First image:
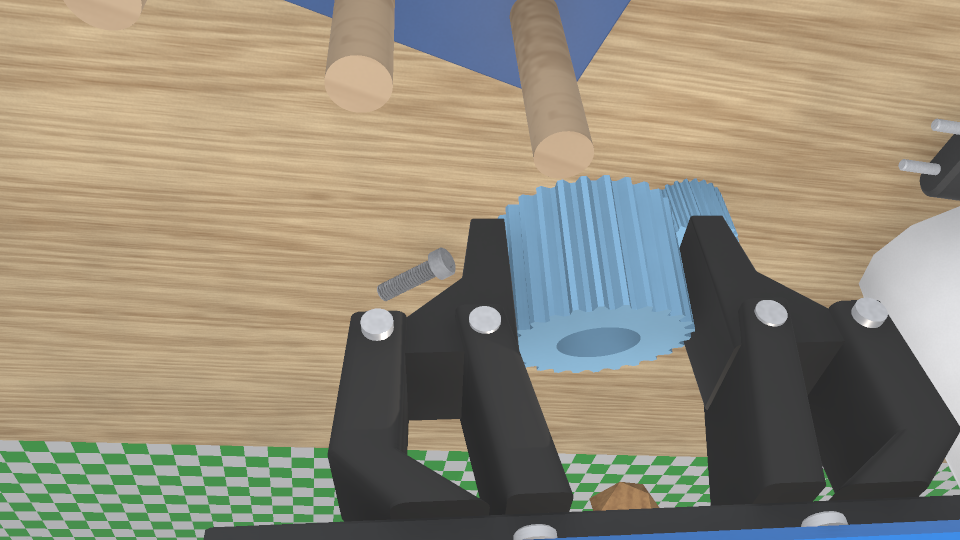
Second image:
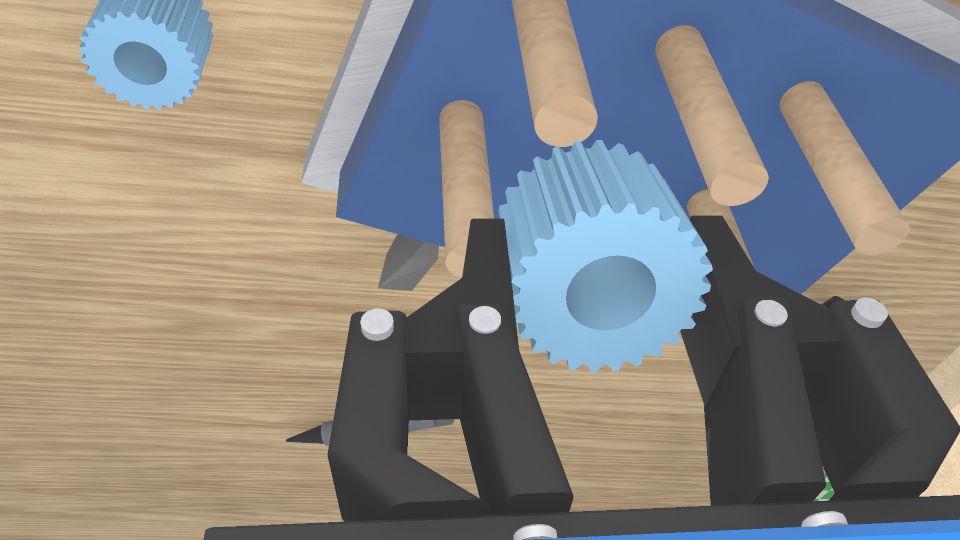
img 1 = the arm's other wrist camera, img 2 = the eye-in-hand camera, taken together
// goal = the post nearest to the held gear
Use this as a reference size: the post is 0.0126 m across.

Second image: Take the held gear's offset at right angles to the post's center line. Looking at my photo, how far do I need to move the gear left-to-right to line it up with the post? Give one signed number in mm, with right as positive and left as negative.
+0.8 mm
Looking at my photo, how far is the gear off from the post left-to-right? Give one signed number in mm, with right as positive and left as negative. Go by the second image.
-0.8 mm
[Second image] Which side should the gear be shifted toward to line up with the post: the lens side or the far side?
the lens side
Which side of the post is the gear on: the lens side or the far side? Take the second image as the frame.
the far side
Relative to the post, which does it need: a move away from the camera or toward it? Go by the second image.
toward
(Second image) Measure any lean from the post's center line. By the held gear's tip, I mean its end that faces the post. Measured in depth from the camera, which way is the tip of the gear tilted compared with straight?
Away from the camera
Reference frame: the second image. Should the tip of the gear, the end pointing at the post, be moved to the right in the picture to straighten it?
Yes
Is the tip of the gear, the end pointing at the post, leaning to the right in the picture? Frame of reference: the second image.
No
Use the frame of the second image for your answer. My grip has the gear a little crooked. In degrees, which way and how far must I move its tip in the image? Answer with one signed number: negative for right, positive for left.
-4°
